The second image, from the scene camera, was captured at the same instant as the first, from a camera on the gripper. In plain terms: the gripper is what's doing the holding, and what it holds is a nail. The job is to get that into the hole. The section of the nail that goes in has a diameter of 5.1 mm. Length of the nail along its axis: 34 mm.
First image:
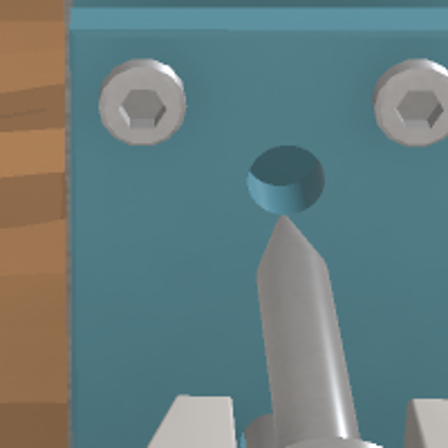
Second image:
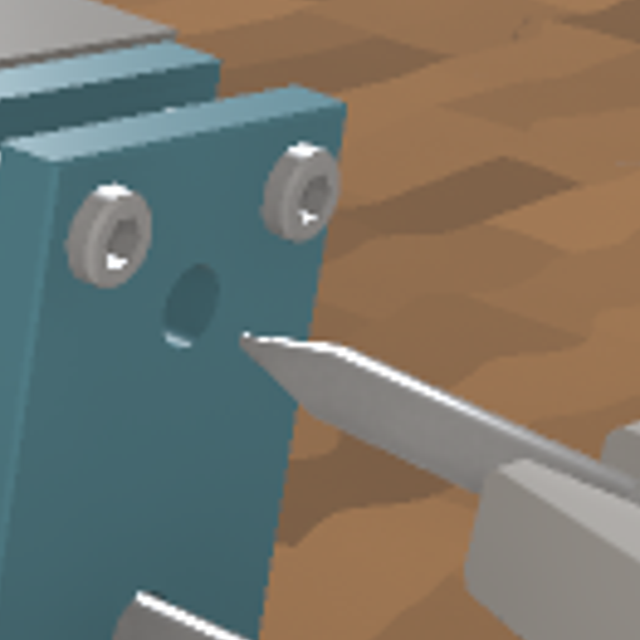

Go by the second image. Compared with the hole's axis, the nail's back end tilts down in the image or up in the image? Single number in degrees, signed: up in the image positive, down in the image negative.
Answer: -3
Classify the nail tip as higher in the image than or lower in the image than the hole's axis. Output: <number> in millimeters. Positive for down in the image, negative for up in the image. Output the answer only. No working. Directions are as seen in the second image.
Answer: +1
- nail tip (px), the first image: (283,219)
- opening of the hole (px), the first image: (286,180)
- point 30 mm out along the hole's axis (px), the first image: (330,403)
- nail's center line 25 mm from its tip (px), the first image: (316,429)
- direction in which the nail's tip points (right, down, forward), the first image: [0.02, -0.37, 0.93]
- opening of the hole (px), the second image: (191,306)
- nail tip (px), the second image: (242,340)
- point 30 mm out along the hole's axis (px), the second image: (558,452)
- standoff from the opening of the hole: 5 mm
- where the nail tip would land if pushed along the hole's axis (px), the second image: (183,316)
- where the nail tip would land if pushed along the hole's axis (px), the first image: (277,187)
